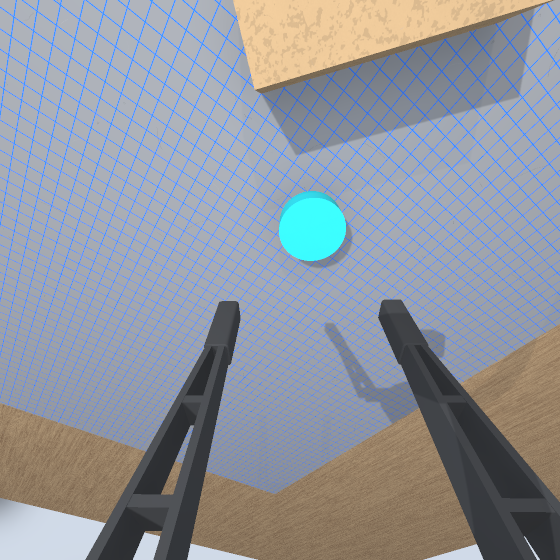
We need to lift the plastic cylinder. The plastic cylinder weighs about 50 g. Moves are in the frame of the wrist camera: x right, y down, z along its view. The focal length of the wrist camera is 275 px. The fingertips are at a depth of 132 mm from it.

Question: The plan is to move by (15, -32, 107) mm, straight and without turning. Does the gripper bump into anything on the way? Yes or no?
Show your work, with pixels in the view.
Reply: Path of the gripper's tip: (309, 309) to (313, 259)
Height above the table: 140 mm to 32 mm
Nothing is in the way.
Answer: No
